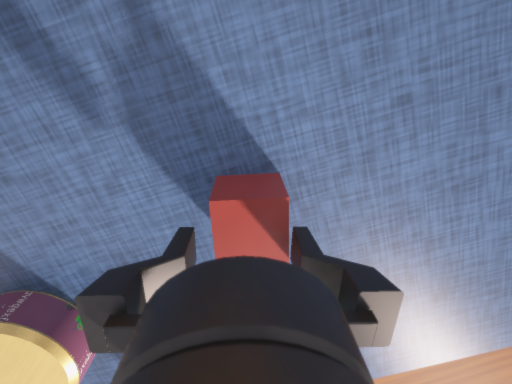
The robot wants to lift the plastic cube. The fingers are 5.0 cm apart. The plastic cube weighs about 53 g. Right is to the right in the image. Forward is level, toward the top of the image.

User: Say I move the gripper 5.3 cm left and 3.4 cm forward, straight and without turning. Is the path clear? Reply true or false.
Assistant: false

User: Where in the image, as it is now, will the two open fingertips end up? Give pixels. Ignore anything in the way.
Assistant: (73, 183) and (182, 183)

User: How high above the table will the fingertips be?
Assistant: 3.8 cm

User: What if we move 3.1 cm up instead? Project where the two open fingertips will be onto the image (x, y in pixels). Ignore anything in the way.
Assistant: (183, 284) and (302, 282)

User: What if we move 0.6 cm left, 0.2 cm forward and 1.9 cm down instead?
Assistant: (190, 223) and (276, 222)

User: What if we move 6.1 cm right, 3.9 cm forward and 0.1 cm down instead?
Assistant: (317, 171) and (419, 171)
